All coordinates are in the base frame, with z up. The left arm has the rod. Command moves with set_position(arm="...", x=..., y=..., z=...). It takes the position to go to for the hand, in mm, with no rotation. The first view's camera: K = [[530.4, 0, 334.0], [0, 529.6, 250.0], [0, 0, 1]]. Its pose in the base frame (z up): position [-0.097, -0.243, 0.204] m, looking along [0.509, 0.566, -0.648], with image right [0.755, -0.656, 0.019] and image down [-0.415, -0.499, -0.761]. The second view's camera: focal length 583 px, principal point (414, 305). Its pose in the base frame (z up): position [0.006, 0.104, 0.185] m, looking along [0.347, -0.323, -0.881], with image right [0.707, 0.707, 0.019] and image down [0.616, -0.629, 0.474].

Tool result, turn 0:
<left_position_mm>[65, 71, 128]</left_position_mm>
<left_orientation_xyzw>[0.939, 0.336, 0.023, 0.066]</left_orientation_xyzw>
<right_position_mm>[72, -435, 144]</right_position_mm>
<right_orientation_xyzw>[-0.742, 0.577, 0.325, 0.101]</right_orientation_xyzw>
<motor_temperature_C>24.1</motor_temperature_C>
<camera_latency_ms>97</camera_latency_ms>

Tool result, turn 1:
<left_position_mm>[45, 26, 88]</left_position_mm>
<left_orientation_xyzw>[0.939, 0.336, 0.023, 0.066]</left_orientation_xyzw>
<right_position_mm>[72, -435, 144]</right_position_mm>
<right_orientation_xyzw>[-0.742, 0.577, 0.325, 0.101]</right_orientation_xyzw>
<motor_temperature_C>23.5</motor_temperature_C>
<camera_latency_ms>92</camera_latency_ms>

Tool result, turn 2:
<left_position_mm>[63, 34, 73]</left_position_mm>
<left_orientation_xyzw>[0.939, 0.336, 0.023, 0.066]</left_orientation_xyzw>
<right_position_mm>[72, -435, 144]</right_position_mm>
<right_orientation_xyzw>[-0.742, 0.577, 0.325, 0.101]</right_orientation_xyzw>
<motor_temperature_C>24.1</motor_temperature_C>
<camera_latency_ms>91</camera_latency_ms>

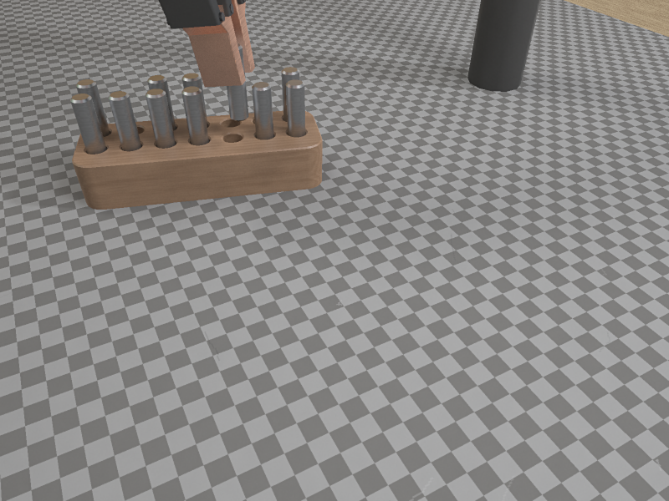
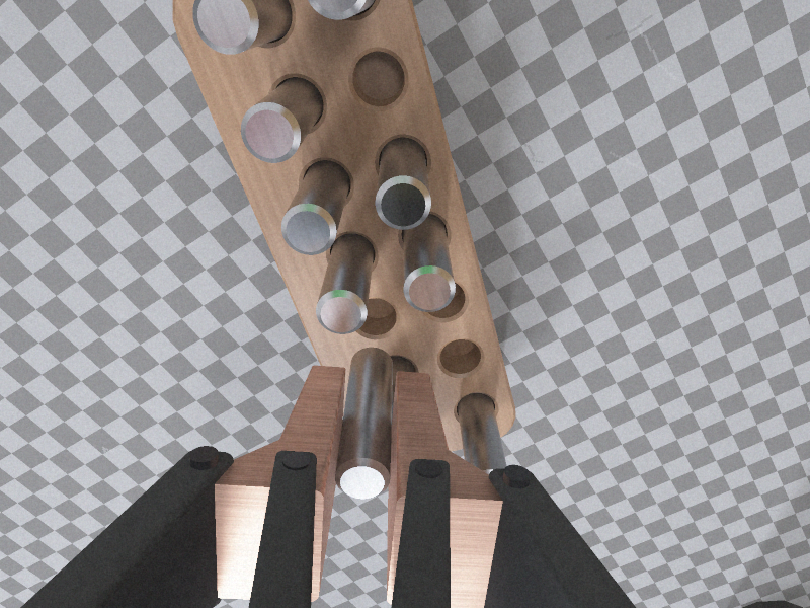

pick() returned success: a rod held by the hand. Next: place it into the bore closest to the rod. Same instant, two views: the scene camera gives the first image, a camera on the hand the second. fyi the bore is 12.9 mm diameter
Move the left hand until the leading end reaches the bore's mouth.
set_position(arm="left", x=59, y=39, z=59)
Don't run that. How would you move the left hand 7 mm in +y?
set_position(arm="left", x=63, y=41, z=73)
